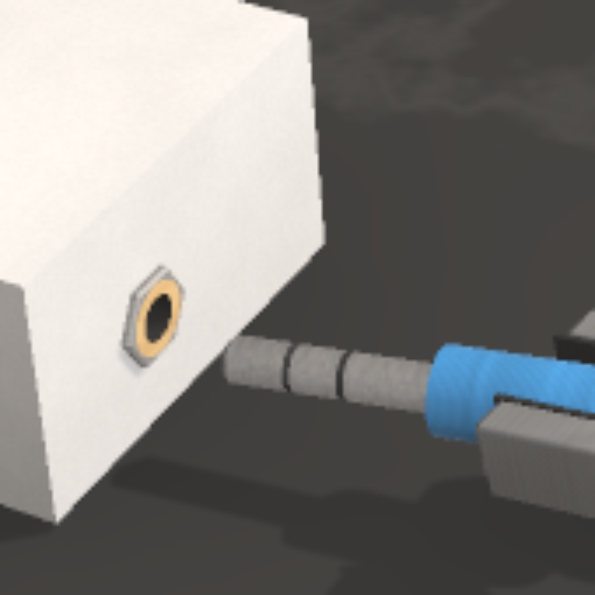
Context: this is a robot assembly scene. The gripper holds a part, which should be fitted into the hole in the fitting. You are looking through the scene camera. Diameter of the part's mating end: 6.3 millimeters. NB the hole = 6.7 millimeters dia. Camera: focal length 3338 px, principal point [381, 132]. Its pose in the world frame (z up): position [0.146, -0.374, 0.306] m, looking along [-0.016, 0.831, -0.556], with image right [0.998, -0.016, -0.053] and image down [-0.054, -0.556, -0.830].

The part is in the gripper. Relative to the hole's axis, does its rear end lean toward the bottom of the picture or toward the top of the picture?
up
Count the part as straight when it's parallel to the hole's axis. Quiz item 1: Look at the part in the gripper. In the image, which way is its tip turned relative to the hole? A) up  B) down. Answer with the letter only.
B
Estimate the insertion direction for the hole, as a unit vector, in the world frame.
[-0.86, 0.51, 0.00]
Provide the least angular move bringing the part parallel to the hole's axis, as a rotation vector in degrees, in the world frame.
[2, 3, -8]
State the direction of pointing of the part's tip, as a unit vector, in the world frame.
[-0.92, 0.38, -0.06]
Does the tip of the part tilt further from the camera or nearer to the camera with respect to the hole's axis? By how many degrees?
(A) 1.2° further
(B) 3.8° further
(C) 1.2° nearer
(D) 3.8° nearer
D
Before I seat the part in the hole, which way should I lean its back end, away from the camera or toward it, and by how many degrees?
Toward the camera, by 3.8 degrees.
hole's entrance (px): [158, 318]
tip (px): [228, 357]
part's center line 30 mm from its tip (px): [442, 390]
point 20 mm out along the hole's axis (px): [287, 358]
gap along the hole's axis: 11.3 mm
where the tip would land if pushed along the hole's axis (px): [156, 335]
